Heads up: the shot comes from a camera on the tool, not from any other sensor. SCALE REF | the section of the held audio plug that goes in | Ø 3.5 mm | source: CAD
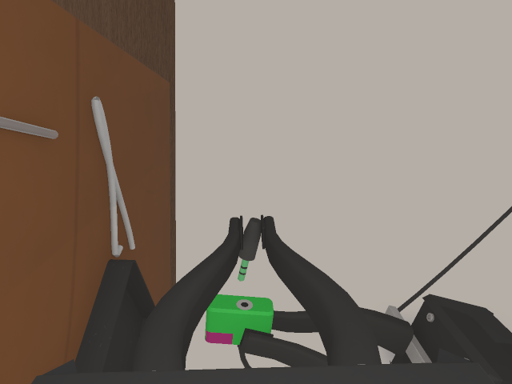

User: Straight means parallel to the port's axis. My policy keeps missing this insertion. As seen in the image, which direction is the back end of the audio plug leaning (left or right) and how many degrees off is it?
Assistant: Right, 8 degrees
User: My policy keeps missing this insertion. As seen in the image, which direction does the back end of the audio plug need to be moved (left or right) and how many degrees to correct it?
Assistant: Left, 8 degrees
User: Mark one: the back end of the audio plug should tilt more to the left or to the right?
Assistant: left
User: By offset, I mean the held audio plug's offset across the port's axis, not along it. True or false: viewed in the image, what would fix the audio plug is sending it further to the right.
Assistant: True
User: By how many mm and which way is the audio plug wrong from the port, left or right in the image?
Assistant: 3 mm left
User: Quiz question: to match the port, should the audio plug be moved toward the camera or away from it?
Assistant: Toward it
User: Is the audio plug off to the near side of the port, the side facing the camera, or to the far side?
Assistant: far
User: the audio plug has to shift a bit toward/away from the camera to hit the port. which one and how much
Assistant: toward, 4 mm
